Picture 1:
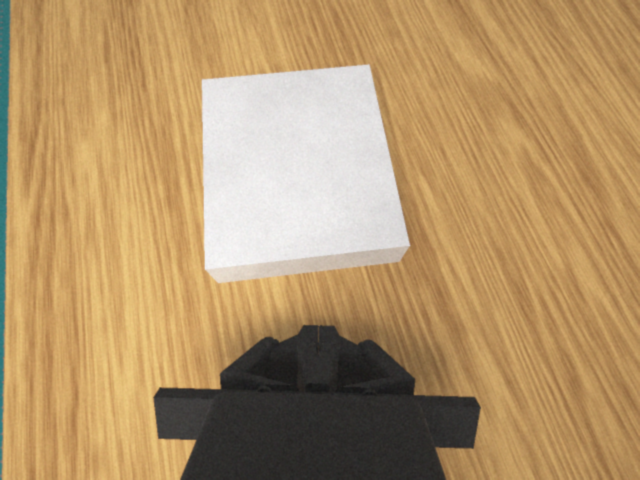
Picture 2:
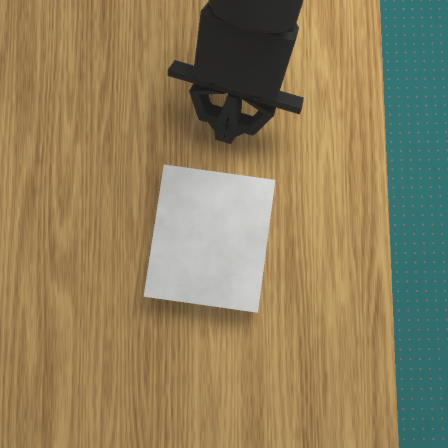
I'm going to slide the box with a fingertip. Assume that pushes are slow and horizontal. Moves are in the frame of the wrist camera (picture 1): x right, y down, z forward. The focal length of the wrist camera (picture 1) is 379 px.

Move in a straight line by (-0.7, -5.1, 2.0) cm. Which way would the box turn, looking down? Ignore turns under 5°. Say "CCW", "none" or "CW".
none

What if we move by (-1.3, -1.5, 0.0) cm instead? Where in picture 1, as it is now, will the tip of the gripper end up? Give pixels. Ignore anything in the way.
(289, 307)

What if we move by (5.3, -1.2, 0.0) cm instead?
(433, 315)

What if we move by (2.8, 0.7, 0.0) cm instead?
(380, 357)
